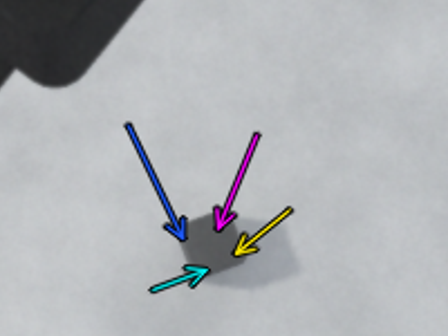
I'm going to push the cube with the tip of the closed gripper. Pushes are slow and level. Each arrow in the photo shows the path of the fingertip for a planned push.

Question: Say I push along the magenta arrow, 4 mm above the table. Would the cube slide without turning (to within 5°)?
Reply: Yes.
